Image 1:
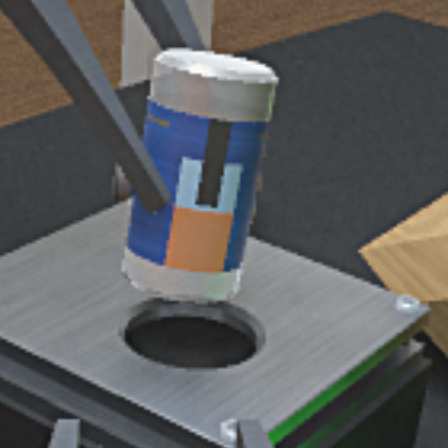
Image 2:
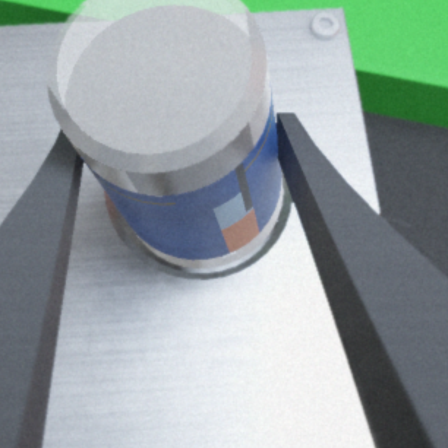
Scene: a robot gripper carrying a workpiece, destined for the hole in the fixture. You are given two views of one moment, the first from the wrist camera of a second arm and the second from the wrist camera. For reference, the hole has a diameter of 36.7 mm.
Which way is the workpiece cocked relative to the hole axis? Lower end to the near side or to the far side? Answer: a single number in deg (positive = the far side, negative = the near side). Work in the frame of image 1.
-9
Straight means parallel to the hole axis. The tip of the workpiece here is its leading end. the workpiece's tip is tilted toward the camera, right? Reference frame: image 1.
yes
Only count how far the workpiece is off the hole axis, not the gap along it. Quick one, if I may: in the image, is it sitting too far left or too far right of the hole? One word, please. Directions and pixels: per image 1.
left
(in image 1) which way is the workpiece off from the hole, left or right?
left
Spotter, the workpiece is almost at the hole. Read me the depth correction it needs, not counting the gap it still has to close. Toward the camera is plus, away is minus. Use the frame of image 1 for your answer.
+3.3 mm
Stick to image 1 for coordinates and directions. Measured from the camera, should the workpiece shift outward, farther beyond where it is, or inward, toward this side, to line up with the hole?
Inward
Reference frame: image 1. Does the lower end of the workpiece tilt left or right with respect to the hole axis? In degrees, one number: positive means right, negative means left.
-5
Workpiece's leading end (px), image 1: (178, 284)
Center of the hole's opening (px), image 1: (192, 330)
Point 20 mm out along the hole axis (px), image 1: (197, 264)
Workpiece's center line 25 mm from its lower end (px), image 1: (194, 195)
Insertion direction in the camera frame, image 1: [-0.04, 0.83, 0.56]
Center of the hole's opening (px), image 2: (198, 186)
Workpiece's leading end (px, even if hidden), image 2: (204, 193)
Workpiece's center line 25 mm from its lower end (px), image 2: (187, 150)
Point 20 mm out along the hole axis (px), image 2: (204, 152)
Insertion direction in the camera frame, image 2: [0.00, 0.41, 0.91]
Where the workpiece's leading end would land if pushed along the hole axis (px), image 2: (200, 211)
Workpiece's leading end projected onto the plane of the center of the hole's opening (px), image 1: (176, 323)
